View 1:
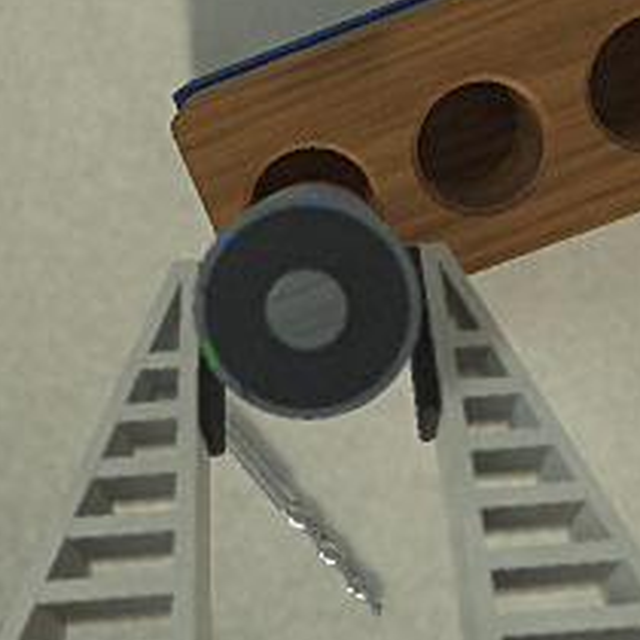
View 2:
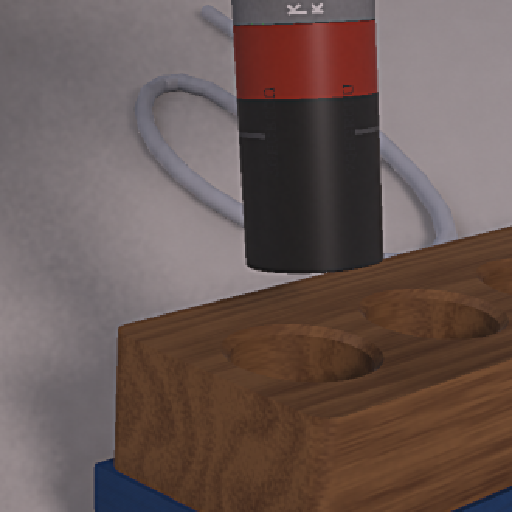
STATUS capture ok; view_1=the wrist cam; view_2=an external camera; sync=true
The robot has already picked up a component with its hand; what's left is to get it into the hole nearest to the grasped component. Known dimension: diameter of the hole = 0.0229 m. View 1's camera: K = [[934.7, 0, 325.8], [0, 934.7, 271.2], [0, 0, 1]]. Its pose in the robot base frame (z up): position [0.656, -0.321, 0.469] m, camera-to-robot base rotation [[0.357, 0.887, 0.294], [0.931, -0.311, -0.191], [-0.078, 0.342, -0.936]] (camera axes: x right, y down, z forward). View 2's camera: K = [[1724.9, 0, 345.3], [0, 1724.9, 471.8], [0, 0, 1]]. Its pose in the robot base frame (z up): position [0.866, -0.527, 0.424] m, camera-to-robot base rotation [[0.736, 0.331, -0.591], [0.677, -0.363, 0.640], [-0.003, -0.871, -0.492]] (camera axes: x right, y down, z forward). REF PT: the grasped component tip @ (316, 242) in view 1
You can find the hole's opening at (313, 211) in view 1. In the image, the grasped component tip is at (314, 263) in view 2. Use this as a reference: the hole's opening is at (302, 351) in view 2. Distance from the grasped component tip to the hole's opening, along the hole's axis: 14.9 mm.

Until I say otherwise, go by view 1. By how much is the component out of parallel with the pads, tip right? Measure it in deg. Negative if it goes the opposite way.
+2
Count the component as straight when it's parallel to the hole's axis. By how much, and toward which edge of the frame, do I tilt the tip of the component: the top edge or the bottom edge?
11° toward the top edge
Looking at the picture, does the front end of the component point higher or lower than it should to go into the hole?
lower
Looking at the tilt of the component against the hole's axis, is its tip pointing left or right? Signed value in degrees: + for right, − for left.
+2
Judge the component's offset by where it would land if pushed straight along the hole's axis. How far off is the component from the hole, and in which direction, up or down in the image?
1.6 mm down
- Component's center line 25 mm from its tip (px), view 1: (314, 258)
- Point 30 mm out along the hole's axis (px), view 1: (318, 259)
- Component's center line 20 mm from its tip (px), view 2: (308, 130)
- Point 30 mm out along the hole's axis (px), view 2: (316, 163)
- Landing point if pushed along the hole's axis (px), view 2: (307, 355)
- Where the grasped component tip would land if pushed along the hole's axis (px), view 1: (314, 220)
